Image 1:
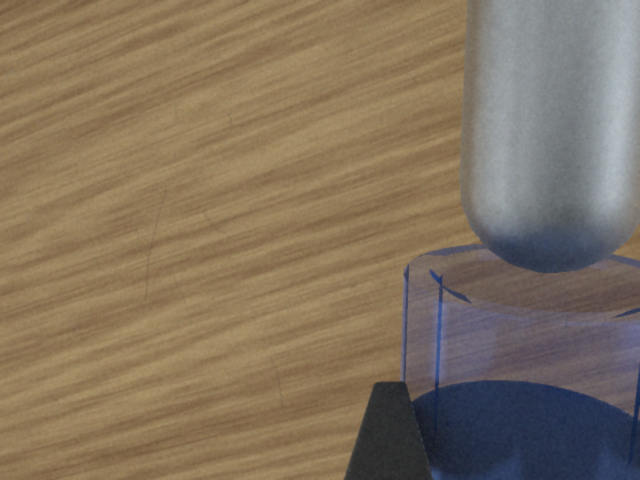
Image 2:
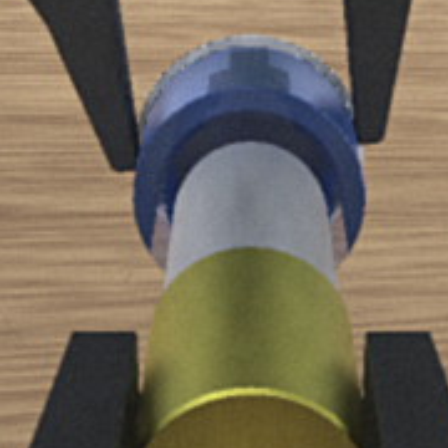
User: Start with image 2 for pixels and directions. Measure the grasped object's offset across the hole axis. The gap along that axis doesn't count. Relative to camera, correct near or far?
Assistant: Far
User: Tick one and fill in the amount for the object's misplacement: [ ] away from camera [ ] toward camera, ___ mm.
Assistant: Toward camera, 2.0 mm
